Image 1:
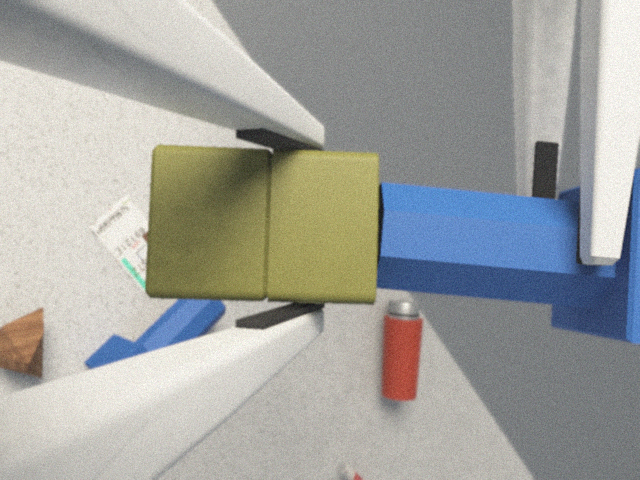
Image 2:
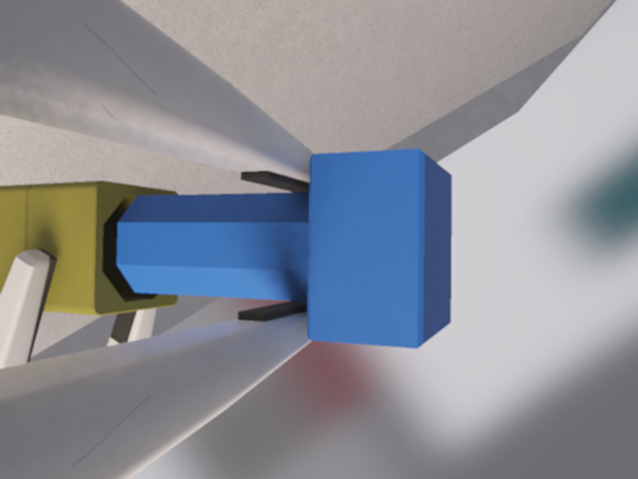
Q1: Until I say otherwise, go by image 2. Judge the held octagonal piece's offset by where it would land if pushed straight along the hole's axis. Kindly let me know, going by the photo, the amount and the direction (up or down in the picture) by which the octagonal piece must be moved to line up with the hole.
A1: Down, 1 mm
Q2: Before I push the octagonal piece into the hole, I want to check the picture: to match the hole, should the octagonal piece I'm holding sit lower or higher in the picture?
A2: lower
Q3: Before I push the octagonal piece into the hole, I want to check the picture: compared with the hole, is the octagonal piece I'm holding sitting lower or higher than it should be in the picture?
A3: higher
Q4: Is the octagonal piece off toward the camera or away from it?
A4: away
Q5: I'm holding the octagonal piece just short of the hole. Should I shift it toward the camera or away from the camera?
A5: I should shift it toward the camera.
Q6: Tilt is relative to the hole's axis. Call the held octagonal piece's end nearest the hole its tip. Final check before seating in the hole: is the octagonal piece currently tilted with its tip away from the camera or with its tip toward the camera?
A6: It is tilted with its tip 3.5° toward the camera.
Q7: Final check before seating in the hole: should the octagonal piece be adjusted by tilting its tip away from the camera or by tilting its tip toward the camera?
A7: It should be adjusted by tilting its tip 3.5° away from the camera.
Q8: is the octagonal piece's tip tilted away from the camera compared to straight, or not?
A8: no
